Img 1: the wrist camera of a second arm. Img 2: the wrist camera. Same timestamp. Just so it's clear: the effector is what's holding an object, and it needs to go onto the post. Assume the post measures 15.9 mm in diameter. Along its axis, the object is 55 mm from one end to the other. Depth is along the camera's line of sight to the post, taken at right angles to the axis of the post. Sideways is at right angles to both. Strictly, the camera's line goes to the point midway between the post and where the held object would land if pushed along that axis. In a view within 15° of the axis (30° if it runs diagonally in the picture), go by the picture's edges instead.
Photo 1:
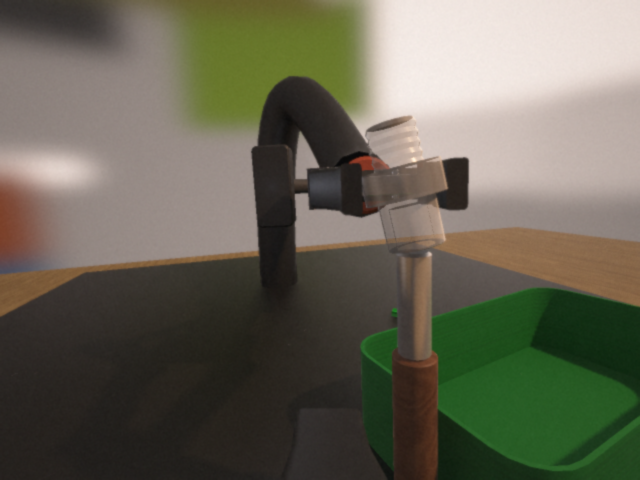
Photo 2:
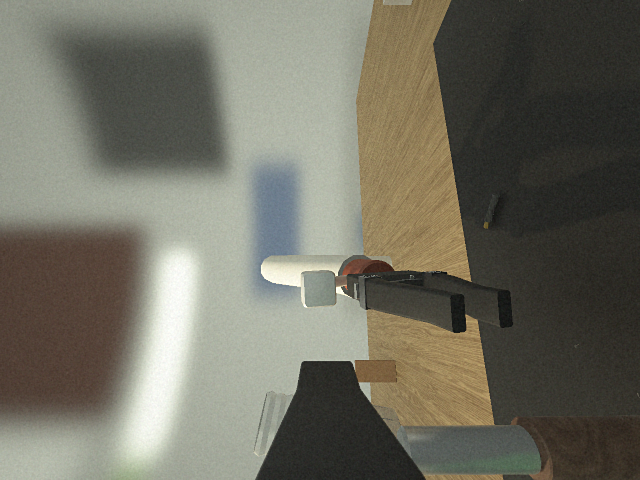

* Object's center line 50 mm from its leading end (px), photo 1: (391, 136)
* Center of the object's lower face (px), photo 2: (391, 443)
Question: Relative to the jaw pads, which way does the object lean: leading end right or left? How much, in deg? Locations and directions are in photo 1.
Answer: Right, 12 degrees
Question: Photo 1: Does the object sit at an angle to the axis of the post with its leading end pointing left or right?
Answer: Right
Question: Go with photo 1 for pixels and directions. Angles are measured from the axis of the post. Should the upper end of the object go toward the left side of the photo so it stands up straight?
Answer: No
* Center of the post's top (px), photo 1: (413, 251)
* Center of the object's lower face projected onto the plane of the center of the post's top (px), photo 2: (398, 443)
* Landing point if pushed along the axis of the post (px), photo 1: (416, 252)
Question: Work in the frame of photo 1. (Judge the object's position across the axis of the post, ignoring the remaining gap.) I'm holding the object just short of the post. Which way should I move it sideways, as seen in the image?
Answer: Left.
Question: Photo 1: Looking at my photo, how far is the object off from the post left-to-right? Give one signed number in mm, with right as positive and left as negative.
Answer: +1.1 mm
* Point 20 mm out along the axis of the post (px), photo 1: (413, 208)
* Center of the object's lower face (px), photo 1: (416, 245)
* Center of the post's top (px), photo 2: (401, 449)
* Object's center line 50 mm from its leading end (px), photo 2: (273, 422)
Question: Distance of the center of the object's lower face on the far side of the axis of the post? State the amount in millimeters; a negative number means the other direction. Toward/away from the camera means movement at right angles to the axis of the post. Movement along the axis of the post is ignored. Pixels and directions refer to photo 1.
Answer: -3.5
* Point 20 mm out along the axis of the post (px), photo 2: (352, 449)
